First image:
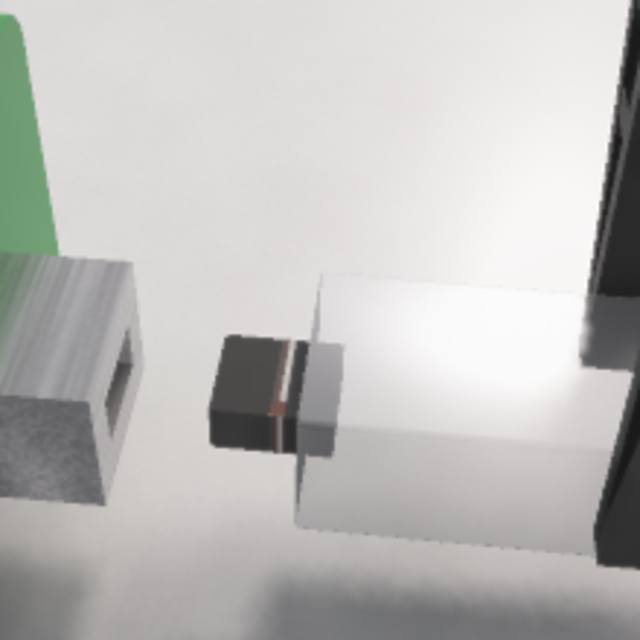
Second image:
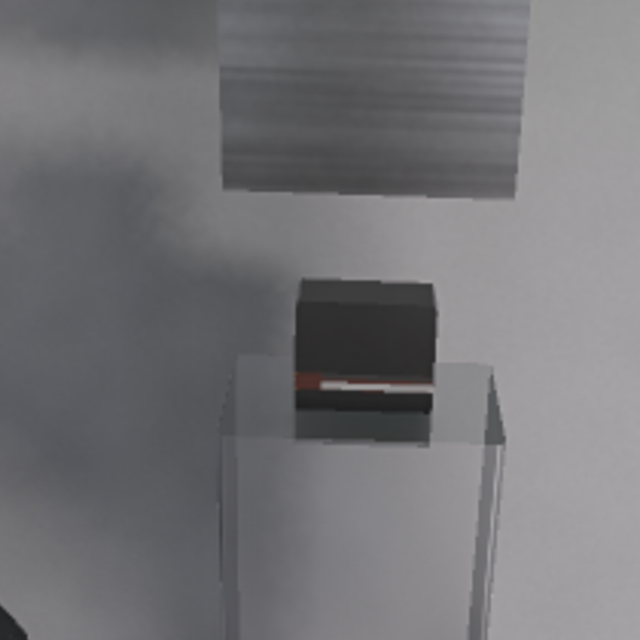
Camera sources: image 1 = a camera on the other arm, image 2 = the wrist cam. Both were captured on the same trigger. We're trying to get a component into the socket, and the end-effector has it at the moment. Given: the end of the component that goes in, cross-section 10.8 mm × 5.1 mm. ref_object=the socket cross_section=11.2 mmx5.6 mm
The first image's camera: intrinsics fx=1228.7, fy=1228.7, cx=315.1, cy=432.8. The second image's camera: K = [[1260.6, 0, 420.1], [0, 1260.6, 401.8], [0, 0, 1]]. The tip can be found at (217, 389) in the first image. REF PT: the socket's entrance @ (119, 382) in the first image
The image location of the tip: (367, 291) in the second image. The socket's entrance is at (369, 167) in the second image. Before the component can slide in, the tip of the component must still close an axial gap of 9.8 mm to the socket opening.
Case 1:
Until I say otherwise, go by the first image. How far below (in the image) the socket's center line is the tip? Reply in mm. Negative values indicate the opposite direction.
0
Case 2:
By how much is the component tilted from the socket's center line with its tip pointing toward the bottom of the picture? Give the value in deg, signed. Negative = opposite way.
-1
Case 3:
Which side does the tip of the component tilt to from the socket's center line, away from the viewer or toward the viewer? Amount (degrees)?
0°
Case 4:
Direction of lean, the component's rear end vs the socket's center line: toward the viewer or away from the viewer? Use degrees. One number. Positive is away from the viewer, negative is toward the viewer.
0
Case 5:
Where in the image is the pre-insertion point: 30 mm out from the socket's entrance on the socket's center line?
(422, 406)
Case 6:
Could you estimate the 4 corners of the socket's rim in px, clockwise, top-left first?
(128, 323), (133, 364), (110, 442), (104, 402)
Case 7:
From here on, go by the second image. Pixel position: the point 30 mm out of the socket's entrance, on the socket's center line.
(360, 517)
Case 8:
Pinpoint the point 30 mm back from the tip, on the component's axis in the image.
(355, 613)
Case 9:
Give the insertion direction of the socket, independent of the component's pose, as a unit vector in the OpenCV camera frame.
[0.04, -0.90, -0.43]
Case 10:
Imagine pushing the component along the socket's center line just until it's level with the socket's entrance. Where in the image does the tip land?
(370, 167)
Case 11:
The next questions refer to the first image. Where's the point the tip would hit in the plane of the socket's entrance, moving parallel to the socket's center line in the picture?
(119, 381)
